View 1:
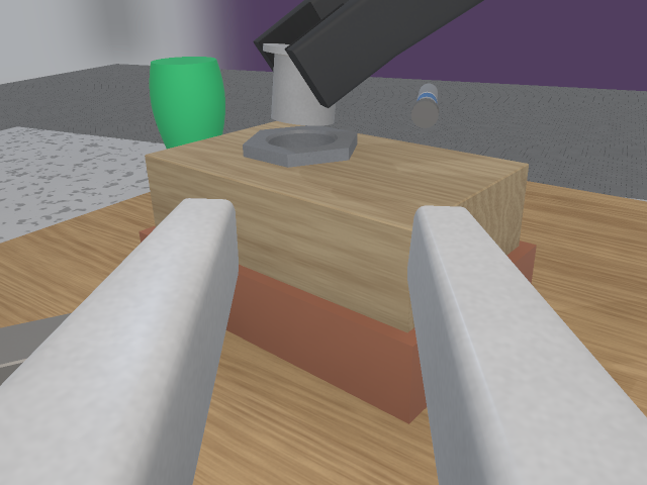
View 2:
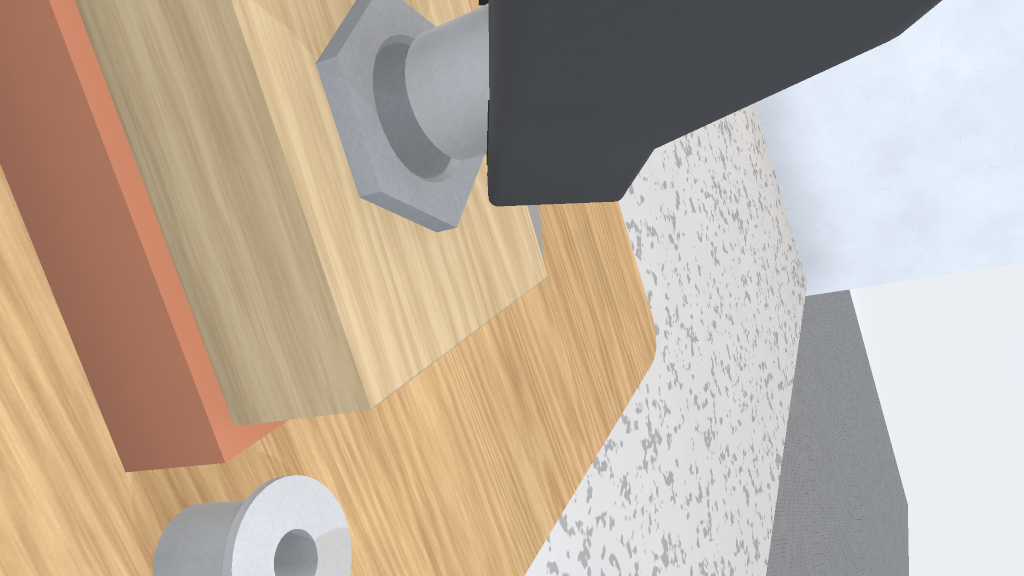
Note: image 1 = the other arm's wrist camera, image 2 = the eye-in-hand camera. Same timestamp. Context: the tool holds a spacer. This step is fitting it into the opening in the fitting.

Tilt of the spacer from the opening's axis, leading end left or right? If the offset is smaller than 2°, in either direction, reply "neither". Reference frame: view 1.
Left

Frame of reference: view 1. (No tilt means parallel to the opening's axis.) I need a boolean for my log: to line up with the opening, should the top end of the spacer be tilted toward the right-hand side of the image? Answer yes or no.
no

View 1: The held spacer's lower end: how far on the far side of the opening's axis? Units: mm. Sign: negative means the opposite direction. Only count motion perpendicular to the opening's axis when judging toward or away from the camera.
-0.2

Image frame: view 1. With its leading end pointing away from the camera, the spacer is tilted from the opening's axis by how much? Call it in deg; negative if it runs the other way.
-3.0

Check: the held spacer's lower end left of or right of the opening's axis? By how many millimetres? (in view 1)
Right, 0.6 mm
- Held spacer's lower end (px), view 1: (302, 119)
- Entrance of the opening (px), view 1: (301, 138)
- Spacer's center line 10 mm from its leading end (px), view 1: (304, 89)
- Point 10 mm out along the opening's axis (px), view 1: (300, 109)
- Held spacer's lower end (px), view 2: (450, 95)
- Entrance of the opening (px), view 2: (420, 109)
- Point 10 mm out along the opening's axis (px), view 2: (470, 93)
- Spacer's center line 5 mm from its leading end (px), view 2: (474, 86)
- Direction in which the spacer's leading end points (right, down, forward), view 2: [-0.80, 0.17, 0.58]
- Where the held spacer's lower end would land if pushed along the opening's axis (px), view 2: (418, 106)
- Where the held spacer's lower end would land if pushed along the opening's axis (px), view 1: (303, 138)

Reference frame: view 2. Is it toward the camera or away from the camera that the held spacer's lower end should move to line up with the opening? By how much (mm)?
Away, 0.2 mm
